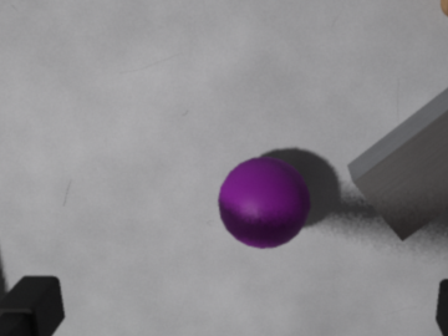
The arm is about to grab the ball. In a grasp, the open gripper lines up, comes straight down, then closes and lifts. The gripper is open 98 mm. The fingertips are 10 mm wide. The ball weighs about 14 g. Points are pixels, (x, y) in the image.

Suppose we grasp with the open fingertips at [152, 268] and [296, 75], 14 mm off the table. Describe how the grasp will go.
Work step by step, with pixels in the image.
Way in: clear.
The fingers overlap it by 15 mm from their tips.
They only catch its edge, so the first finger pushes it aside.
Answer: A finger catches its edge, and pushes it aside.
